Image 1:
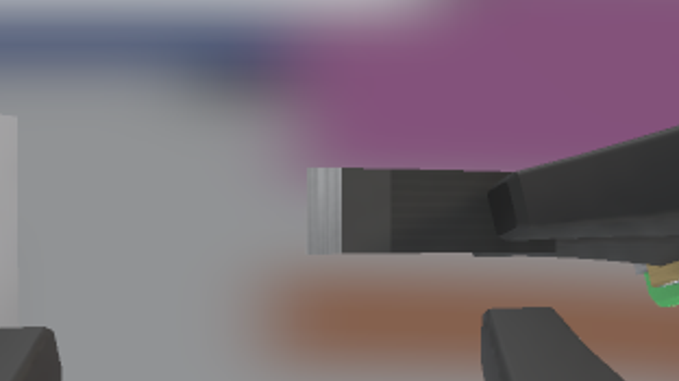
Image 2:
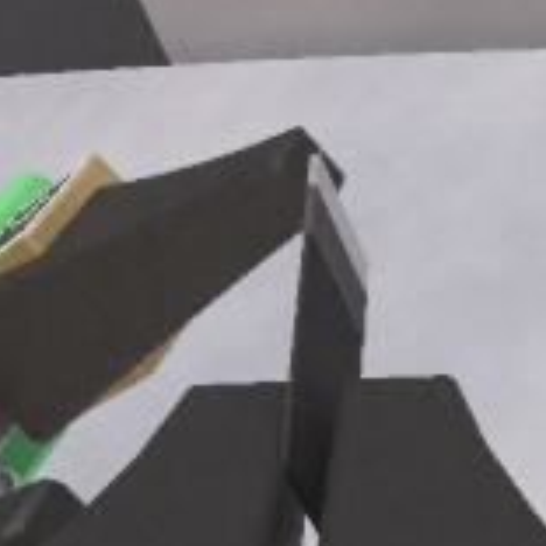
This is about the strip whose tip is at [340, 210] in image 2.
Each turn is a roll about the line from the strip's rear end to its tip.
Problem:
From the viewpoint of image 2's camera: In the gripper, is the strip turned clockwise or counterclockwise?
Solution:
Counterclockwise
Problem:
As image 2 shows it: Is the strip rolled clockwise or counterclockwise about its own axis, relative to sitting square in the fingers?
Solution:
Counterclockwise
